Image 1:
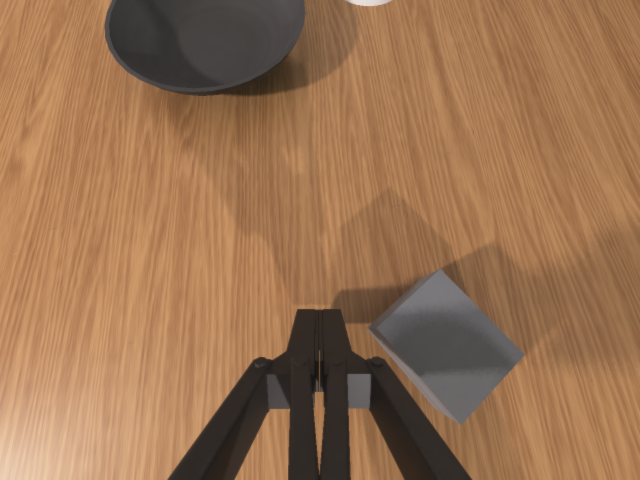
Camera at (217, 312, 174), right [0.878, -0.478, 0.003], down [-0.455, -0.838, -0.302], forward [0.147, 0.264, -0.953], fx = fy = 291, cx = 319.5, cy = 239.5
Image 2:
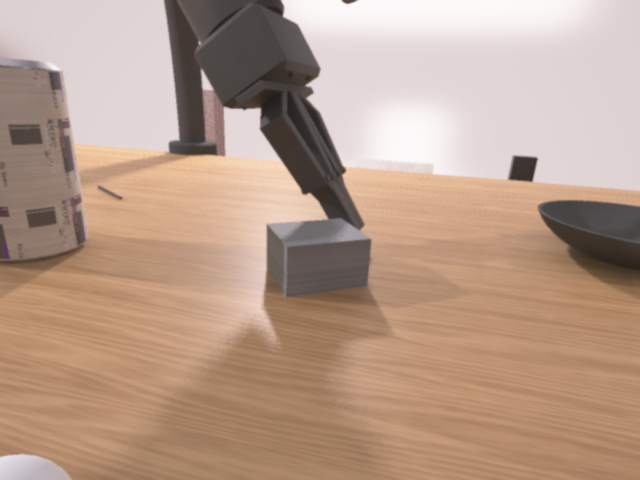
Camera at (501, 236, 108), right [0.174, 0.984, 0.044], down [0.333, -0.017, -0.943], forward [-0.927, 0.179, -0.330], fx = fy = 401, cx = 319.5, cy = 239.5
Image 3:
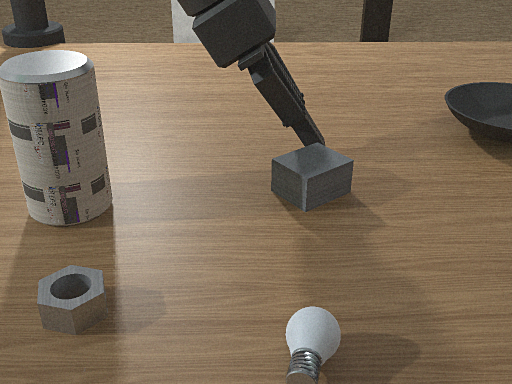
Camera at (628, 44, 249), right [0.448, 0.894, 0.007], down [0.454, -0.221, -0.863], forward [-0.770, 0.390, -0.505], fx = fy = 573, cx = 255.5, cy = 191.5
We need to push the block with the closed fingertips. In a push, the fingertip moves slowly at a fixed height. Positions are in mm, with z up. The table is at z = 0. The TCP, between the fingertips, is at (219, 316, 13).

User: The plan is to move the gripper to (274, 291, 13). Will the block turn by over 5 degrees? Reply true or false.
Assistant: true
